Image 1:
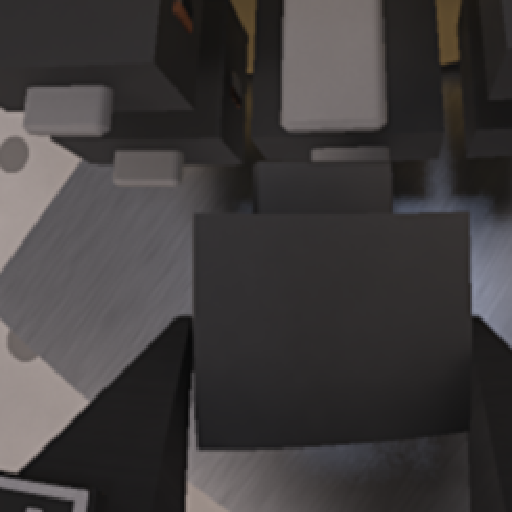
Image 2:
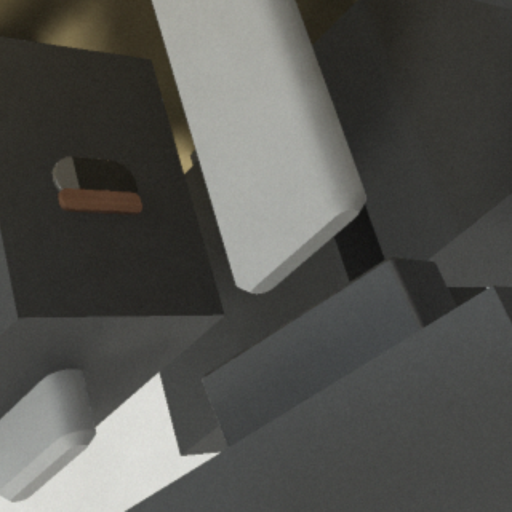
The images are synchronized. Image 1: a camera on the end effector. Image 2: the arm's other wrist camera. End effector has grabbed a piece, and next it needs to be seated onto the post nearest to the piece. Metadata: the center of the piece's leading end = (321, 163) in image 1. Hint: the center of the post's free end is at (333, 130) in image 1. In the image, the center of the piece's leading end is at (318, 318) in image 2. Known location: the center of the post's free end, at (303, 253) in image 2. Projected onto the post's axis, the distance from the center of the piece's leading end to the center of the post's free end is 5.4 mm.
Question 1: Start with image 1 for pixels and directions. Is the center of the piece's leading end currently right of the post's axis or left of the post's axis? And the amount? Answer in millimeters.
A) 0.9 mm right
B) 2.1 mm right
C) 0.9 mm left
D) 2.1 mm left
D

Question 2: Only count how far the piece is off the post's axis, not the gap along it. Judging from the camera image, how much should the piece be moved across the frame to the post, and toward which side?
2.1 mm toward the right

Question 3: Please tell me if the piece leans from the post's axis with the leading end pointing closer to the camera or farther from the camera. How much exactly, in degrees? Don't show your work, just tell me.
8° closer

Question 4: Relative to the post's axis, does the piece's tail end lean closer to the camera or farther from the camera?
farther

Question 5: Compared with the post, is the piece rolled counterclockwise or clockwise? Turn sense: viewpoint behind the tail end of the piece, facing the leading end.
clockwise

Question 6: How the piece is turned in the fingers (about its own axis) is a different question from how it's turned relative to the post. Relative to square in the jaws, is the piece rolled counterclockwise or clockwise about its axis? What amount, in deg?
12° clockwise

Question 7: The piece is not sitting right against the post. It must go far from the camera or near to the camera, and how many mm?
Near to the camera, by 1.6 mm.

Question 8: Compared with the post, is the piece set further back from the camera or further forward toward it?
Further back
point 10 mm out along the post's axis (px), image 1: (334, 188)
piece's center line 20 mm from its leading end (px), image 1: (322, 283)
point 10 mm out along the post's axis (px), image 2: (336, 354)
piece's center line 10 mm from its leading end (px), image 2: (363, 420)
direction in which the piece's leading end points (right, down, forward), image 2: [-0.43, -0.82, 0.38]
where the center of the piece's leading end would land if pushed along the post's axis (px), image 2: (301, 265)
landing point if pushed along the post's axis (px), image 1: (321, 132)

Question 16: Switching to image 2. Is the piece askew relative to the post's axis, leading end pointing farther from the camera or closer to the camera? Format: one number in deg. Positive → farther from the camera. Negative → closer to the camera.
-6

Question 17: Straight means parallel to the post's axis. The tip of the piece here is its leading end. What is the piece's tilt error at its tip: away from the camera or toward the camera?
The tip is off by 6° toward the camera.
